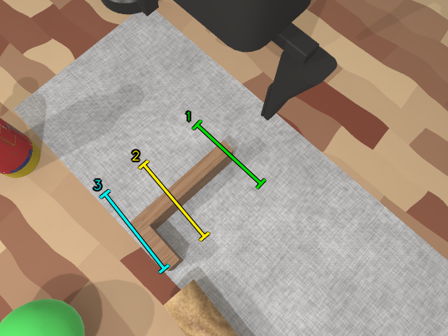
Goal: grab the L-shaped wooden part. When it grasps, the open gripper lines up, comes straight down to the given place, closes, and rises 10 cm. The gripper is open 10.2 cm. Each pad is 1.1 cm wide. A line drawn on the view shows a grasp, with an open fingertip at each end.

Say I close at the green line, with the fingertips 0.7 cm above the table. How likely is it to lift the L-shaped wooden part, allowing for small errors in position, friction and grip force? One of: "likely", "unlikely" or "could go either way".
likely
